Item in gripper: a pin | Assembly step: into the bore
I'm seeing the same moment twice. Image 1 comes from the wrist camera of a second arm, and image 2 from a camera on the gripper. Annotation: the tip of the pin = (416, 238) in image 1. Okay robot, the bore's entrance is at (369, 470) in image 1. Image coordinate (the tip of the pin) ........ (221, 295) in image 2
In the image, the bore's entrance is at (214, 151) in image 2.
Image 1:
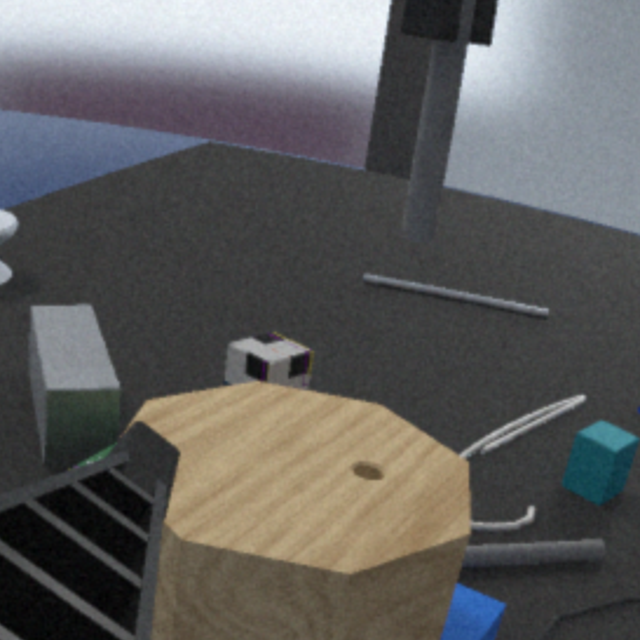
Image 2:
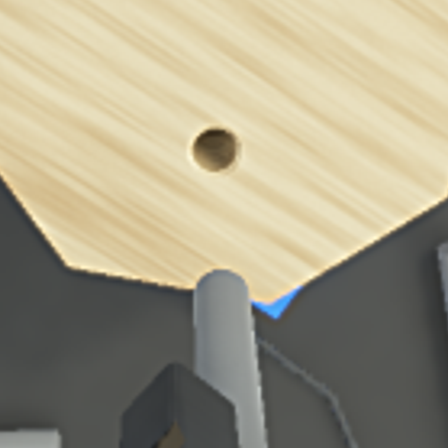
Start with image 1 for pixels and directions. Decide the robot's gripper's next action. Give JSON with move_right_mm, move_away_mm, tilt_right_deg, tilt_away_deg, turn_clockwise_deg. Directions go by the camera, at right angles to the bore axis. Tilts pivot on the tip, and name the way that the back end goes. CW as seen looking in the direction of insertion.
{"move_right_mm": -0.7, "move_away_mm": 0.4, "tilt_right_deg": 0, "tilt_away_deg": 0, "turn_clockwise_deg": 0}
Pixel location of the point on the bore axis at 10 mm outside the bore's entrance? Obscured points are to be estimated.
(376, 433)
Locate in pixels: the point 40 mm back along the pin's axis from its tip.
(448, 53)
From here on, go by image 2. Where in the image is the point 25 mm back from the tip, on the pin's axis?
(227, 384)
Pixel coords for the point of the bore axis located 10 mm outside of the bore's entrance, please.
(216, 171)
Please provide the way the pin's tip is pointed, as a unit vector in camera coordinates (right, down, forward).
[0.01, -0.39, 0.92]
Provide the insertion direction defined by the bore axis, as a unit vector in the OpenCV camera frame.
[0.01, -0.39, 0.92]
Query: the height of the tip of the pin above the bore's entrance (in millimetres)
57.2 mm
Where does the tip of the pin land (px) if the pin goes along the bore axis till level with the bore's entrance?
(211, 155)
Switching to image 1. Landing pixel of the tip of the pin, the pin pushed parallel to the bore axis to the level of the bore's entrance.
(372, 471)
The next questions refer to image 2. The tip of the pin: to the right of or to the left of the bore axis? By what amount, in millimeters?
Left, 0.6 mm
